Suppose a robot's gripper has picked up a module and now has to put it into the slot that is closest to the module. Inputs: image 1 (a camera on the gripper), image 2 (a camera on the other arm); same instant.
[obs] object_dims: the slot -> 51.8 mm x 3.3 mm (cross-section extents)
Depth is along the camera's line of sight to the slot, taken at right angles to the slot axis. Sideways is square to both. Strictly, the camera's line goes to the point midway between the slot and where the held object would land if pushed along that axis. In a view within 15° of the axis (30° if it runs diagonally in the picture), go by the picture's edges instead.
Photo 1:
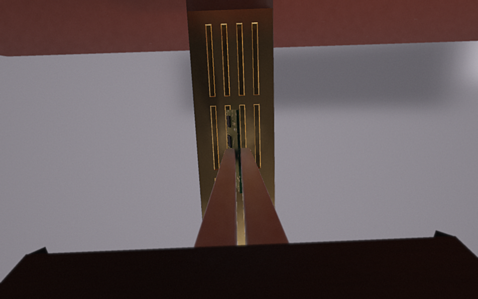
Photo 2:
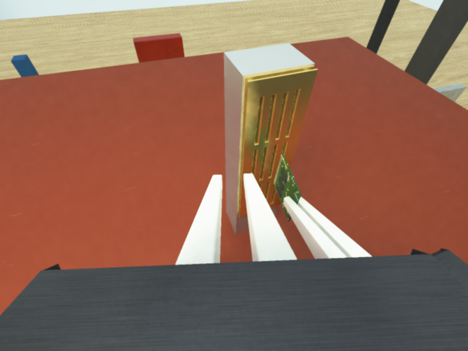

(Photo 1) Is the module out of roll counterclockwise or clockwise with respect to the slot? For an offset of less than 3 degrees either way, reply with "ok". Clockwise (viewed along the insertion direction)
ok
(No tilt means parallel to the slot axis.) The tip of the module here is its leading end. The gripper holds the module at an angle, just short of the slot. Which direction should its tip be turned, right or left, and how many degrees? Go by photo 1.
Right, 8 degrees
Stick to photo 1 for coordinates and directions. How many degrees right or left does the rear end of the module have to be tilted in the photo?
8° left.
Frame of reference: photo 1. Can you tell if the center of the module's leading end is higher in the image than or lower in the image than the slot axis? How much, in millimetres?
Lower, 1.3 mm
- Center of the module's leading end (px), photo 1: [228, 142]
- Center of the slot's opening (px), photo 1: [229, 138]
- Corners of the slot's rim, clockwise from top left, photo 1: [225, 106], [229, 105], [232, 168], [228, 168]
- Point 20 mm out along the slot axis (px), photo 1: [228, 143]
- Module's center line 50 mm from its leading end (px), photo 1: [239, 152]
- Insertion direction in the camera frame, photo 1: [-0.01, -0.22, 0.98]
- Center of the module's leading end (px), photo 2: [277, 169]
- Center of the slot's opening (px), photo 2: [272, 162]
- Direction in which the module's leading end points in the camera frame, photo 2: [-0.21, -0.78, 0.59]
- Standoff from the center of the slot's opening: 11.6 mm
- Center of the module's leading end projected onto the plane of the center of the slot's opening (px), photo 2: [273, 161]
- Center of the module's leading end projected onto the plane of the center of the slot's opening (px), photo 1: [229, 139]
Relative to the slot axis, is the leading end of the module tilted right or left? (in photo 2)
Right
